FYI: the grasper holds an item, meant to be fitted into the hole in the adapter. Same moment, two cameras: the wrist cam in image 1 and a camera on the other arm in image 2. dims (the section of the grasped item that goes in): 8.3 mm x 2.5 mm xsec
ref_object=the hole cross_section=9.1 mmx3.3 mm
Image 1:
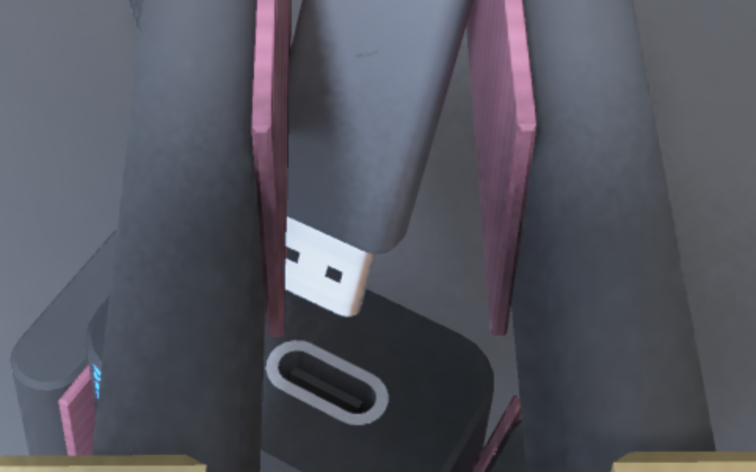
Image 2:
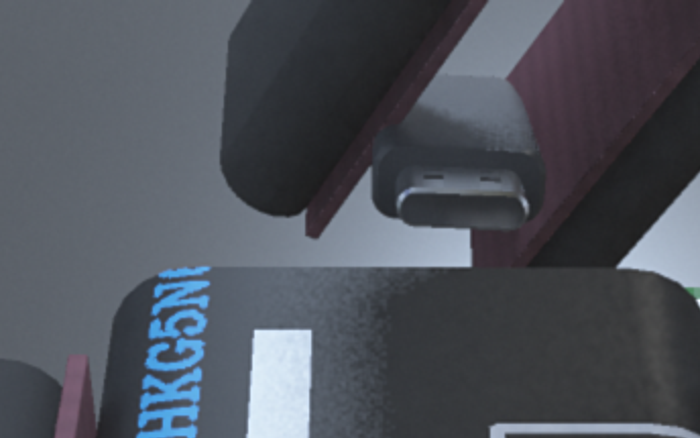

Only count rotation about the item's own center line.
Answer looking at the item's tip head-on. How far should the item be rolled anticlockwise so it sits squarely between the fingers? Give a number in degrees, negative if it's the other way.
-25.2

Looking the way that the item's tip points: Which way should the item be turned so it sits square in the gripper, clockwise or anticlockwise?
anticlockwise

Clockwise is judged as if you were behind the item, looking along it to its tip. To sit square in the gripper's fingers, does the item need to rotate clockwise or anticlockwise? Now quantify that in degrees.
anticlockwise, 25.2 degrees
